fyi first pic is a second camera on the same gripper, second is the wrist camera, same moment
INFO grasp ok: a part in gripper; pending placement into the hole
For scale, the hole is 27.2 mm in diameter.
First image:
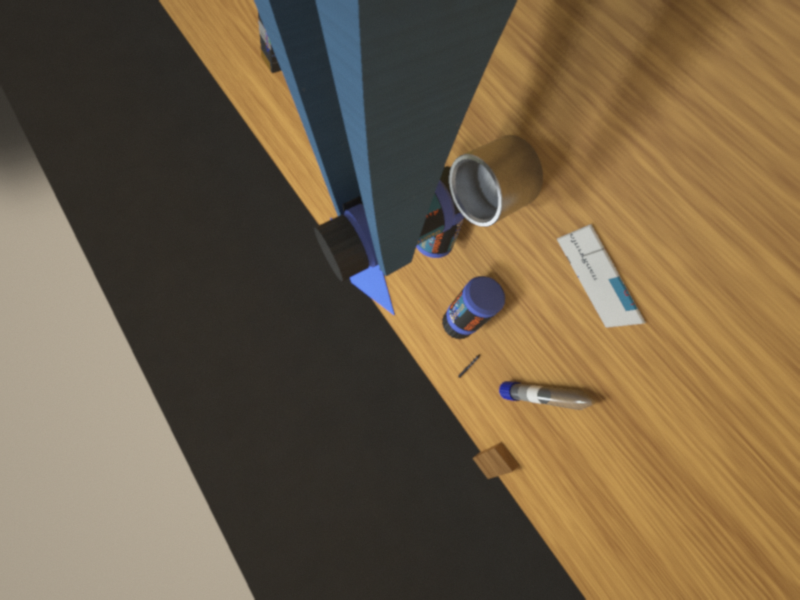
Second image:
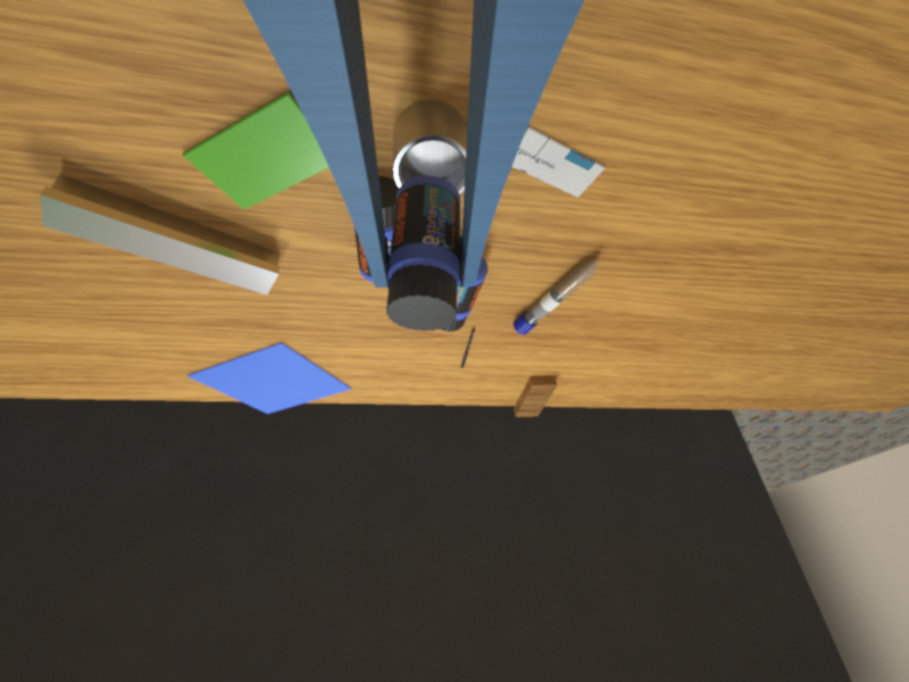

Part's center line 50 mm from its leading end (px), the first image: (335, 251)
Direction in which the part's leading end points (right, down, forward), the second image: [0.02, -0.89, 0.45]
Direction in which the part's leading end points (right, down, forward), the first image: [0.86, -0.46, 0.22]
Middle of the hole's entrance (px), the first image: (473, 192)
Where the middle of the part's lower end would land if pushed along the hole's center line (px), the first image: (471, 184)
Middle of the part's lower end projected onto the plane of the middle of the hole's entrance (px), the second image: (427, 167)
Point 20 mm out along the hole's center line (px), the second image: (435, 205)
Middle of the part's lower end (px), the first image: (440, 200)
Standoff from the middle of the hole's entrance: 17.8 mm
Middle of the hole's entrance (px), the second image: (433, 172)
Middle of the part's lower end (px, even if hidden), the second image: (429, 196)
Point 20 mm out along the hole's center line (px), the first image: (439, 209)
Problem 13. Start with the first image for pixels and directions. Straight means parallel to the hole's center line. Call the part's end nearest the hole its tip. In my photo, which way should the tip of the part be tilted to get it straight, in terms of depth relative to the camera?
Away from the camera
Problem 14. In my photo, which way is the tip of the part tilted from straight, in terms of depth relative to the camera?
Toward the camera
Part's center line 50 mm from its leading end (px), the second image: (422, 306)
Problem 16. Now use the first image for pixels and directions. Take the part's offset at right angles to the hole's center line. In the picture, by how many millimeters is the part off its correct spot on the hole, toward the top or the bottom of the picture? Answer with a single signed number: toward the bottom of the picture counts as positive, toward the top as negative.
-3.4 mm
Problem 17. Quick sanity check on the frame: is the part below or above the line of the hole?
Above
